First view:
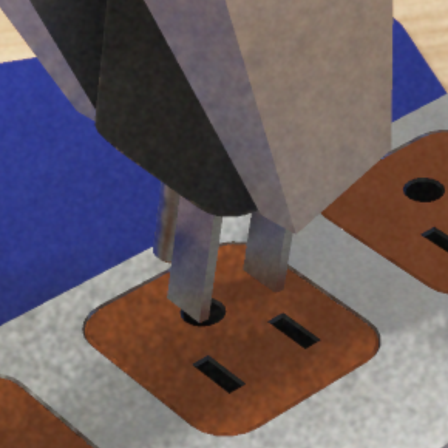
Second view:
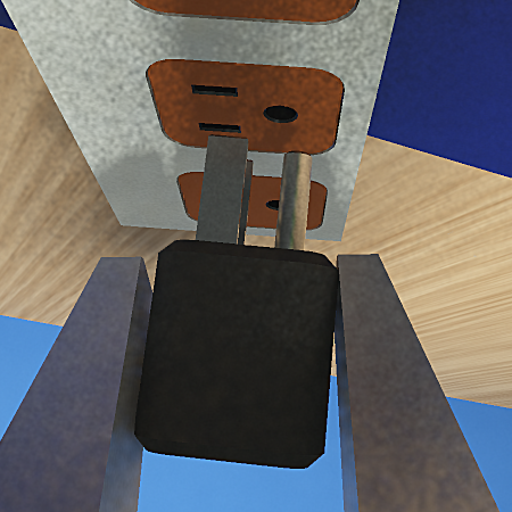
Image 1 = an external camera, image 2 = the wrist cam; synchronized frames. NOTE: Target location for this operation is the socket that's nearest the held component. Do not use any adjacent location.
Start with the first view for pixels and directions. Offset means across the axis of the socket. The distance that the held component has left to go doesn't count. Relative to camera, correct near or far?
Near
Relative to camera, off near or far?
Far
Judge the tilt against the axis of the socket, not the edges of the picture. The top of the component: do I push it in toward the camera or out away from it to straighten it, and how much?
In toward the camera, 5 degrees
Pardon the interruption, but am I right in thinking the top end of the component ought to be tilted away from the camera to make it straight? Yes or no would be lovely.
No
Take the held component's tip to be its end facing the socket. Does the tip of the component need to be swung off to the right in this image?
Yes.
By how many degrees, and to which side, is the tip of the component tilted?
9° to the left
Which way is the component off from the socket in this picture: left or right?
left
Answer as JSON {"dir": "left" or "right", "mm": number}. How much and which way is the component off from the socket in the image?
{"dir": "left", "mm": 3.7}
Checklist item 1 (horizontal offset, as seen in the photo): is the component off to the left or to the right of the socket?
Left
